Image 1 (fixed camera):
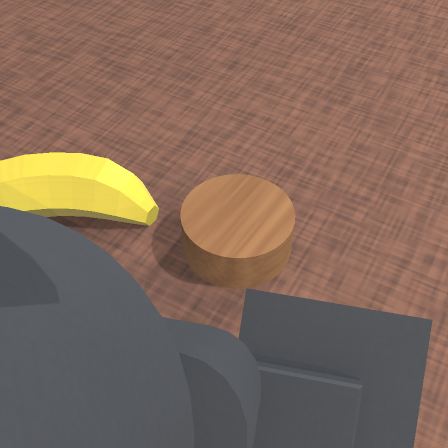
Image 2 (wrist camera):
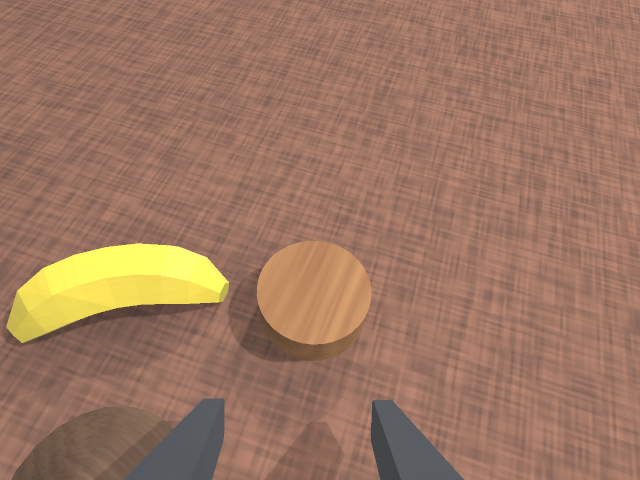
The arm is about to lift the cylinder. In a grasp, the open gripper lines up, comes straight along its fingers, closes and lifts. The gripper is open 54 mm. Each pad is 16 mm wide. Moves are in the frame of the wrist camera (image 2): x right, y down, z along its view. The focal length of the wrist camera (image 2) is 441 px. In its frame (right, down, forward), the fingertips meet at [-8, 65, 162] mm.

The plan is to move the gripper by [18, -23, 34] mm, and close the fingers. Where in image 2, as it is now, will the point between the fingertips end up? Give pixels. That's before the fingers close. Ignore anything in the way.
[343, 335]

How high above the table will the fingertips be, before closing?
10 mm

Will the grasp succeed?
No.

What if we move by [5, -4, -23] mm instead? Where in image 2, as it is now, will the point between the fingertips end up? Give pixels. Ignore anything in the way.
[309, 436]

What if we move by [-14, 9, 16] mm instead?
[266, 424]
